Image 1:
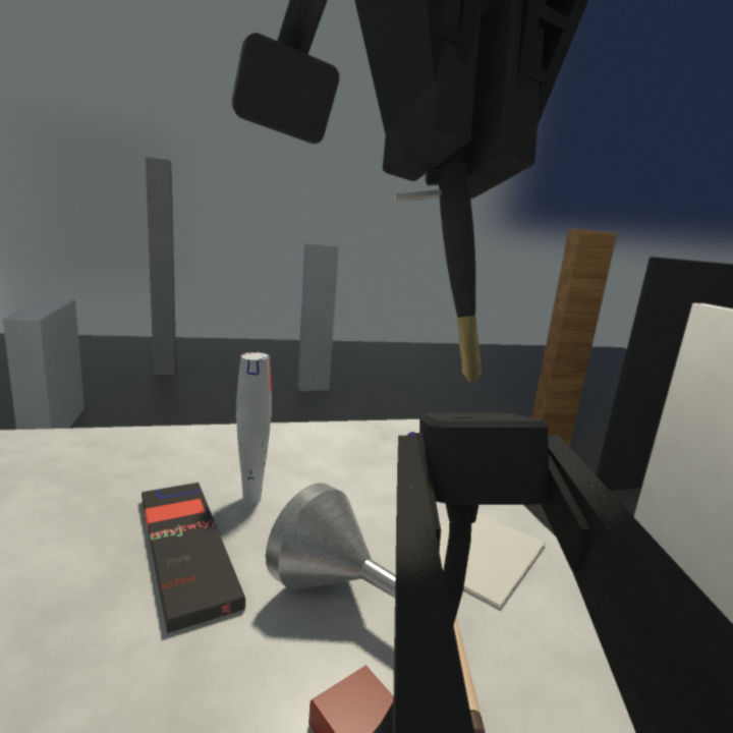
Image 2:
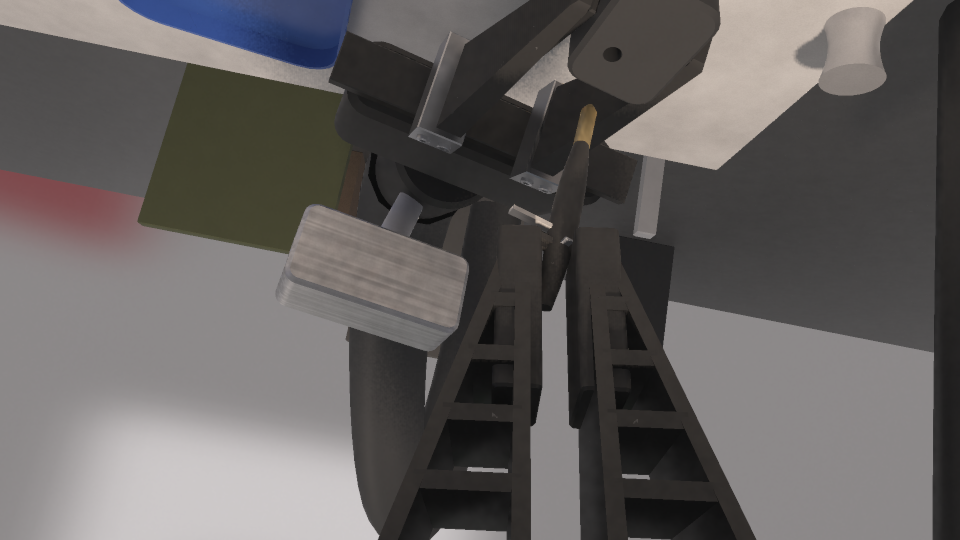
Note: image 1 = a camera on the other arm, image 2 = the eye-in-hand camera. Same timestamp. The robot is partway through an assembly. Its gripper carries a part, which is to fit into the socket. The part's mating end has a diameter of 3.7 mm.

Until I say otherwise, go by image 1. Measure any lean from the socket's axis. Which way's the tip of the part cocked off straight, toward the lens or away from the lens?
Away
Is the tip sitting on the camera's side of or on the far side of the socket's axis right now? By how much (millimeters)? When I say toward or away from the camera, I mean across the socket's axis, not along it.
9.2 mm to the camera's side
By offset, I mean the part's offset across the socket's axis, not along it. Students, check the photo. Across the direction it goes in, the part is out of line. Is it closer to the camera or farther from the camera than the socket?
Closer
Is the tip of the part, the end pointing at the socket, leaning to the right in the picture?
Yes
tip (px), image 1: x=472, y=381
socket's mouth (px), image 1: x=461, y=417
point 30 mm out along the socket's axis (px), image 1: x=460, y=280
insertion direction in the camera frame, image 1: [0.00, 1.00, -0.03]
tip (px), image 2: x=590, y=106
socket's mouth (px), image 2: x=612, y=54
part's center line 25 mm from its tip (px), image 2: x=572, y=187
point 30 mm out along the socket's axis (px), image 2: x=607, y=152
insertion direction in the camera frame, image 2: [0.14, -0.83, 0.53]
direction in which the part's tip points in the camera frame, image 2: [0.24, -0.81, 0.53]
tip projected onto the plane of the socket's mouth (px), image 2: x=591, y=83
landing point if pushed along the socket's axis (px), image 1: x=473, y=421
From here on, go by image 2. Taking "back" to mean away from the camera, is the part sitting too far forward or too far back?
too far back
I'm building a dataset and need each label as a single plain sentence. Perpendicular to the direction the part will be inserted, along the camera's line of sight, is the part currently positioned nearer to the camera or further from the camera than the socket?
It is positioned further from the camera.
